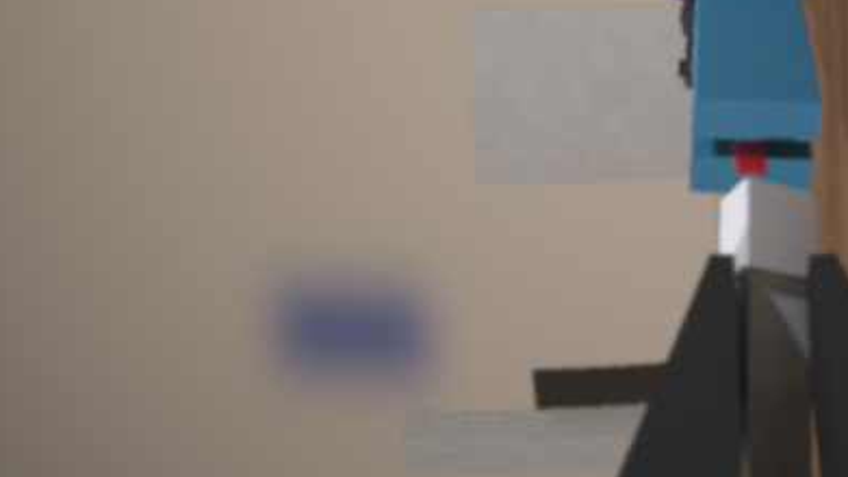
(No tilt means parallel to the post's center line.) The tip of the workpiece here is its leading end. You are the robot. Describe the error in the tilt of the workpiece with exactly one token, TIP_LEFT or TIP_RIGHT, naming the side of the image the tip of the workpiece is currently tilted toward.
TIP_RIGHT

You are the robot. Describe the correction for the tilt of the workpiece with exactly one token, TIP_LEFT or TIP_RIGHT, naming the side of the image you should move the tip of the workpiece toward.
TIP_LEFT

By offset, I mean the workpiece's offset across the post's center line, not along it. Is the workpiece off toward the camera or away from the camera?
toward the camera

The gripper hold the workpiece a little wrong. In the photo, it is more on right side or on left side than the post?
Right side

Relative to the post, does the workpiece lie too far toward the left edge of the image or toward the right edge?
It lies too far toward the right edge.

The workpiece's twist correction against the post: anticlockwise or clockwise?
The twist correction is anticlockwise.

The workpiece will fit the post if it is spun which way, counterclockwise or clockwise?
counterclockwise

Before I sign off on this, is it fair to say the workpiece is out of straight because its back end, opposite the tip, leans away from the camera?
Yes

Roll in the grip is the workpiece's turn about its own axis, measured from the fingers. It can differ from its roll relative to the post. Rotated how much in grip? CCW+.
-25°

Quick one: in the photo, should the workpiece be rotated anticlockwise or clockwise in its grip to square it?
It should be rotated anticlockwise in its grip.

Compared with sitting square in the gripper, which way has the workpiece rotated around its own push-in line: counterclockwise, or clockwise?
It has rotated clockwise, by 25 degrees.
